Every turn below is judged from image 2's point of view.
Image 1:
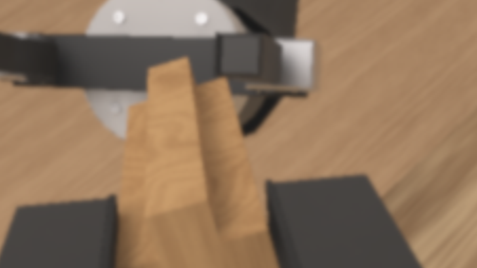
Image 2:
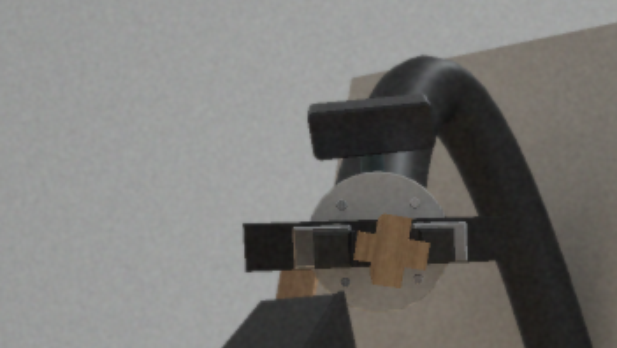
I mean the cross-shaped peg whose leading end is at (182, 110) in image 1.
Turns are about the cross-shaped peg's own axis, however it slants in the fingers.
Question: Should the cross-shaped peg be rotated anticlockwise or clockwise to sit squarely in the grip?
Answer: anticlockwise
